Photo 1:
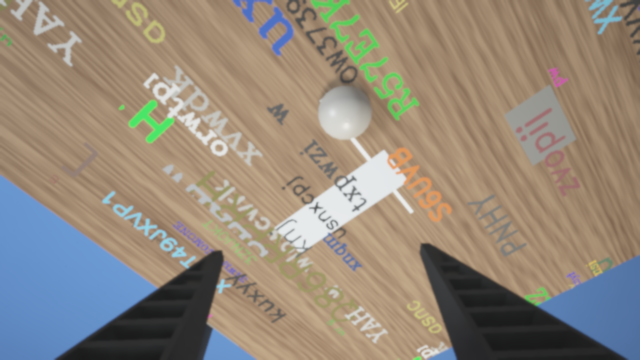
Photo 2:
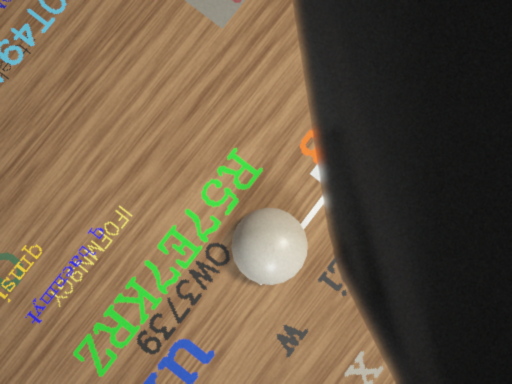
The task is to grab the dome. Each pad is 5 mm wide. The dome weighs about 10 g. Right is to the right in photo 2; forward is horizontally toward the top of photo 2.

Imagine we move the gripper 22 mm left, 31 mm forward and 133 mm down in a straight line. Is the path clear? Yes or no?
Yes
